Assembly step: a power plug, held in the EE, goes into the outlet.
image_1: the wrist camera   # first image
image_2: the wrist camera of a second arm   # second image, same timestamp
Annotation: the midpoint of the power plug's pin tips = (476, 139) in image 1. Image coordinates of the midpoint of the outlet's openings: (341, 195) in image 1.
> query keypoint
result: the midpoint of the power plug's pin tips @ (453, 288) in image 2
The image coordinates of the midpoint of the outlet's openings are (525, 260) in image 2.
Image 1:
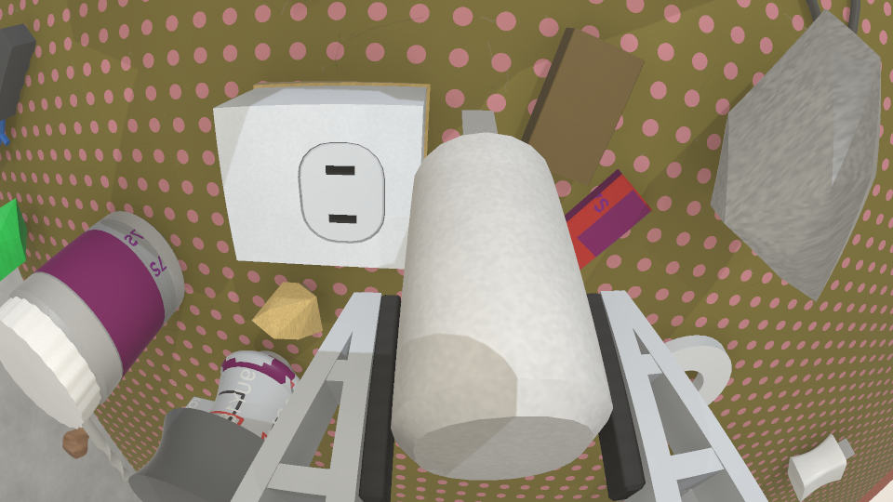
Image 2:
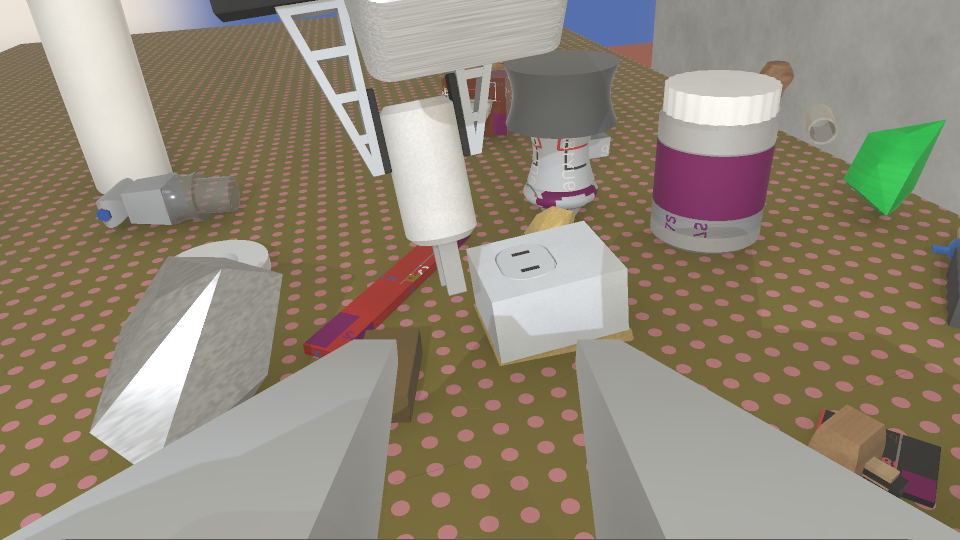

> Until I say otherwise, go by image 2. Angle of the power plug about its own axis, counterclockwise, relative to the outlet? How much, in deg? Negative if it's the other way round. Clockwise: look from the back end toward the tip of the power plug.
4
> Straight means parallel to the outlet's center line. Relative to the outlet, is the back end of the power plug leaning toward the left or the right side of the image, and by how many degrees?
Toward the left side, 2 degrees
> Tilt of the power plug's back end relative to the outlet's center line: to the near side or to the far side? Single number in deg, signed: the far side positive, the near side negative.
14
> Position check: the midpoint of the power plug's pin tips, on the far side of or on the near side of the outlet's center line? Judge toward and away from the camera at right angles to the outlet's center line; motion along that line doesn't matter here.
Near side
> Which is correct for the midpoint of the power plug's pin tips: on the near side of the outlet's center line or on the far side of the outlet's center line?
Near side
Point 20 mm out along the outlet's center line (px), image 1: (321, 235)
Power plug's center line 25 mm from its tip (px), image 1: (483, 216)
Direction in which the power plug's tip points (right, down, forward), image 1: [0.00, -0.70, 0.72]
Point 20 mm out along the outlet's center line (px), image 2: (519, 213)
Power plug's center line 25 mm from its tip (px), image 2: (438, 219)
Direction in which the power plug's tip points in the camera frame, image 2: [0.19, 0.94, 0.28]
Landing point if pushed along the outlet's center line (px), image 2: (456, 303)
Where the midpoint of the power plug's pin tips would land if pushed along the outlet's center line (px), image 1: (474, 132)
